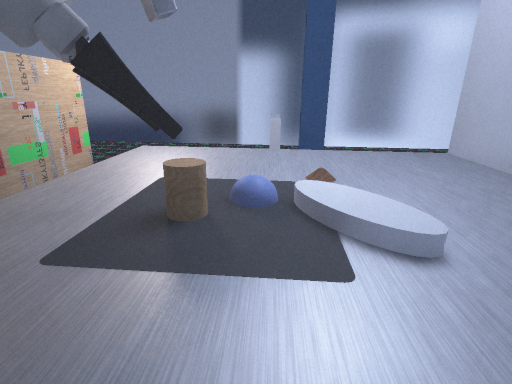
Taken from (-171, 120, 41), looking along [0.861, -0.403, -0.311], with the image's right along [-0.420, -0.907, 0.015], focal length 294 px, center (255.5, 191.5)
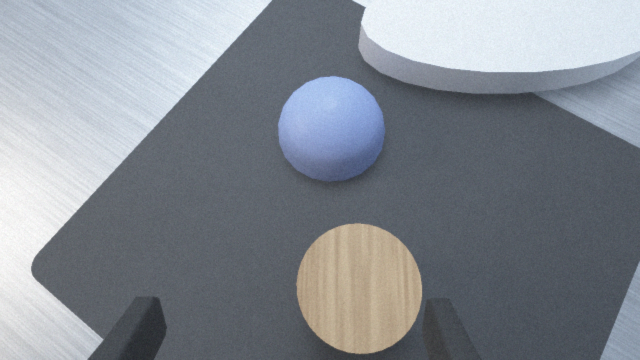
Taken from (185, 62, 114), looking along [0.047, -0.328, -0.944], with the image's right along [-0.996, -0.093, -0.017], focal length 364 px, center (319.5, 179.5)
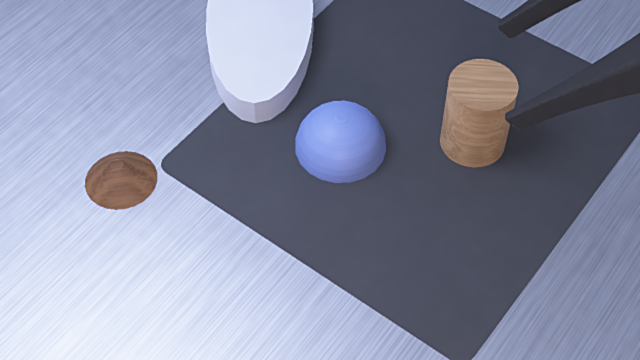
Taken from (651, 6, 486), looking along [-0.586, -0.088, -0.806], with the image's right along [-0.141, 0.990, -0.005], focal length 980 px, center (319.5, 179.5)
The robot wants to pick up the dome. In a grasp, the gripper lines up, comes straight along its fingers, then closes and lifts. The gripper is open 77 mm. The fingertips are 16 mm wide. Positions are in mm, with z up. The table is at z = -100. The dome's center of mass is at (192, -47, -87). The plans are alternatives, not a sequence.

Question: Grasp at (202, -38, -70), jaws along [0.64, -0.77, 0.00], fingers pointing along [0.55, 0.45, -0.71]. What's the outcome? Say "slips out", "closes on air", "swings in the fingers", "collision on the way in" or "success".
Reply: slips out

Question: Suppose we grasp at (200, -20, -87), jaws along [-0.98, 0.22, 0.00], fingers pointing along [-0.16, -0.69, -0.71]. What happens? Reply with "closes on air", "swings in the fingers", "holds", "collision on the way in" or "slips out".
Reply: collision on the way in
